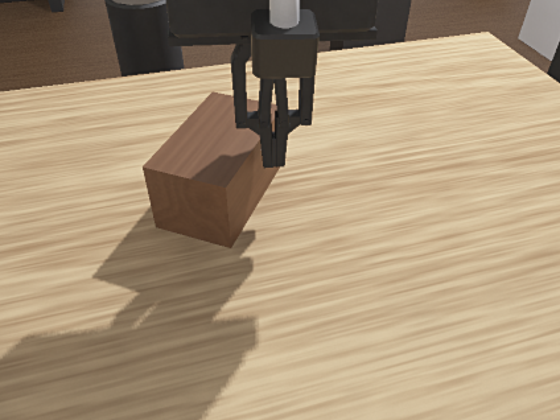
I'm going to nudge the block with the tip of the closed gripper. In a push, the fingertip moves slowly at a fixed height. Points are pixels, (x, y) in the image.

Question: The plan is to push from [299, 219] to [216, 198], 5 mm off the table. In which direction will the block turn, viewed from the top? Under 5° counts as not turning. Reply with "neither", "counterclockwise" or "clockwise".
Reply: clockwise
